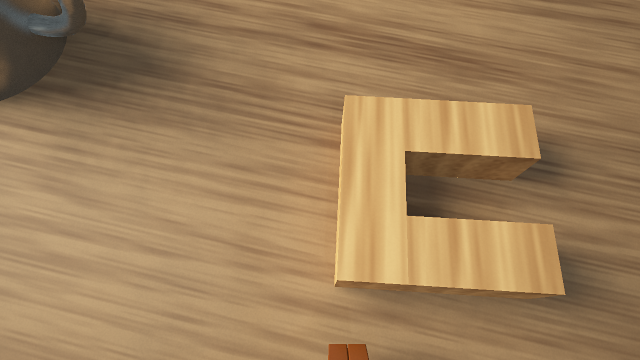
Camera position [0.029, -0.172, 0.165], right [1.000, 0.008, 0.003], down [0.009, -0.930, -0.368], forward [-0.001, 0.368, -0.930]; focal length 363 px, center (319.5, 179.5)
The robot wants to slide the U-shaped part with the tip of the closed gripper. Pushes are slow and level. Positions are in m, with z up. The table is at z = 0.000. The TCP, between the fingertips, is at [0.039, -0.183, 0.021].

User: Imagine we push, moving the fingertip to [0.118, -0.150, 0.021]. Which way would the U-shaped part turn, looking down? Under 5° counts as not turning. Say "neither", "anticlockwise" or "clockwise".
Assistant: anticlockwise
